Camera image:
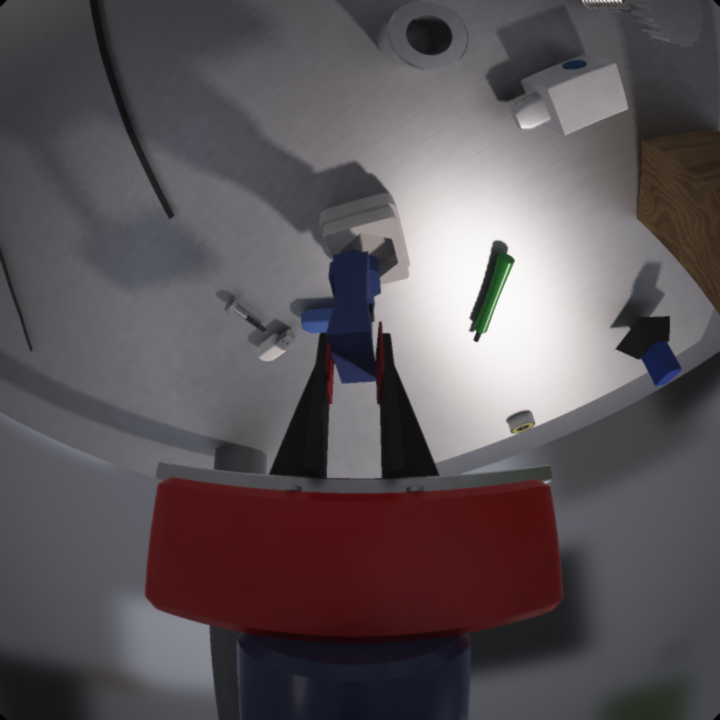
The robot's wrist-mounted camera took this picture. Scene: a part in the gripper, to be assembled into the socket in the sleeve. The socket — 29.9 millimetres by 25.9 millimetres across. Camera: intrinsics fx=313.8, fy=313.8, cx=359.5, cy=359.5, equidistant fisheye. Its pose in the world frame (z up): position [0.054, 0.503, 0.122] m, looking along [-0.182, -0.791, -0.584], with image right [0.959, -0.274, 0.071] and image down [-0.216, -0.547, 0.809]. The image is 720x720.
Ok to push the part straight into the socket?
No. Tilt the part's tail end 4° right, pivoting on its tip. Turn it 9° counterclockwise, as seen from its tail end. Shift the part 7.2 mm right and 5.1 mm towards the camera. Then guide it straight in.

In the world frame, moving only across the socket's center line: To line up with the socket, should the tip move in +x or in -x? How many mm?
8.0 mm +x

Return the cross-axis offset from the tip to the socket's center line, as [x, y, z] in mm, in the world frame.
[8.0, 3.8, 0.0]

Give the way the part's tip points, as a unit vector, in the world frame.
[0.07, 0.00, -1.00]

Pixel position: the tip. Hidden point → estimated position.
(355, 269)

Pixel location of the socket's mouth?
(369, 257)

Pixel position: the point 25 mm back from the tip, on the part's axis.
(355, 305)

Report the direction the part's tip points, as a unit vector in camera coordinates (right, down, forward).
[0.00, -0.83, 0.56]

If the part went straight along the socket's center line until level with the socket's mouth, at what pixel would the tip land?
(355, 268)

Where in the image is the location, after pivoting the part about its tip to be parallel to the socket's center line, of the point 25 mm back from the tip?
(359, 304)
